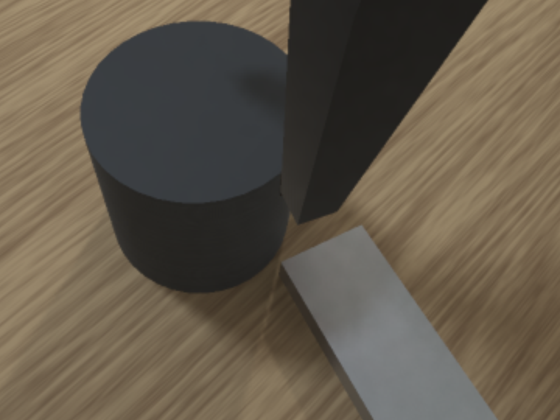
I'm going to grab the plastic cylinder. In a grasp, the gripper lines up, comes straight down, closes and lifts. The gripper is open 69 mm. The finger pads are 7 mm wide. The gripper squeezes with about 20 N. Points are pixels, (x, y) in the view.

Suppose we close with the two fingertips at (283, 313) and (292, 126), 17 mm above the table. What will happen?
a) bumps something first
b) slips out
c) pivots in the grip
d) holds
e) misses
b
